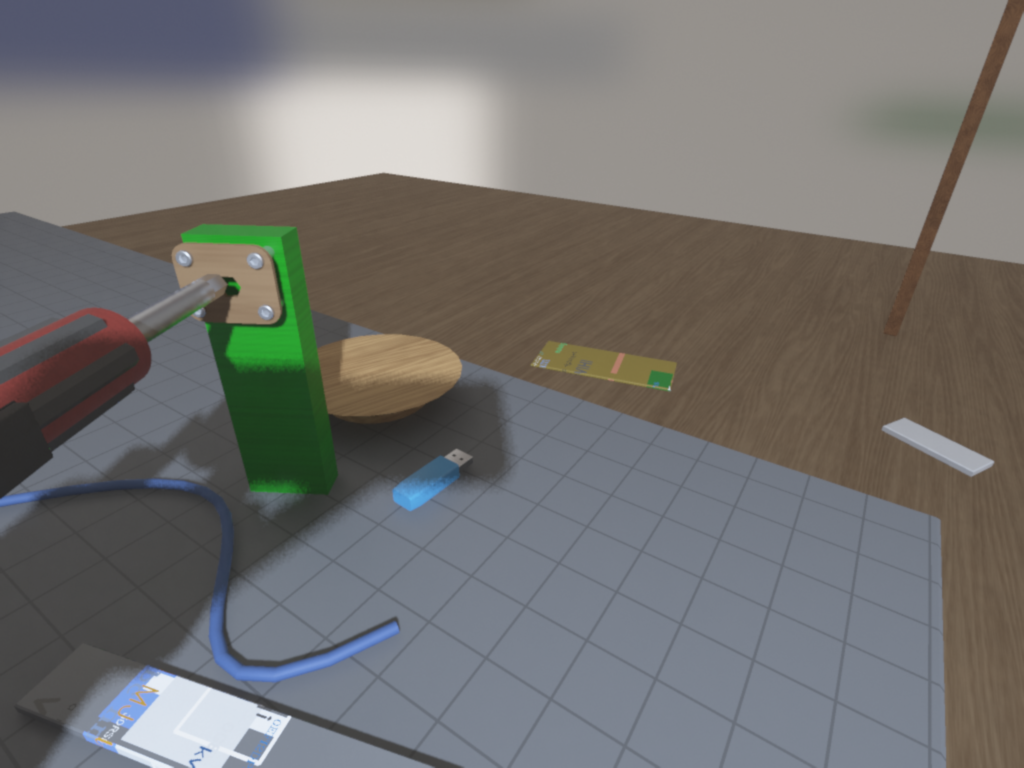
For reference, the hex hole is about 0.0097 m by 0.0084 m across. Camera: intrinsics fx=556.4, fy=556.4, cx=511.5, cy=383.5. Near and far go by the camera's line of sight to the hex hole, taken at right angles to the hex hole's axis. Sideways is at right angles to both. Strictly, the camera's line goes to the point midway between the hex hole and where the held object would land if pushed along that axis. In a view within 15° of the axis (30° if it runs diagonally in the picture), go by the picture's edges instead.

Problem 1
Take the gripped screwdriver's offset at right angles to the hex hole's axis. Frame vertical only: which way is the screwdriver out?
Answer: Toward the top

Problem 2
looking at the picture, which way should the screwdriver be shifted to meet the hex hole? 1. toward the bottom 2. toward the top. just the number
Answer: 1

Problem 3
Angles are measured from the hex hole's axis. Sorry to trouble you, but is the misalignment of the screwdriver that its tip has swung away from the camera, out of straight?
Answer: Yes

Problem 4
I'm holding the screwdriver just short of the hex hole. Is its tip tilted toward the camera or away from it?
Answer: Away from the camera.

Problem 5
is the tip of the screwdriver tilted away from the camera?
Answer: yes
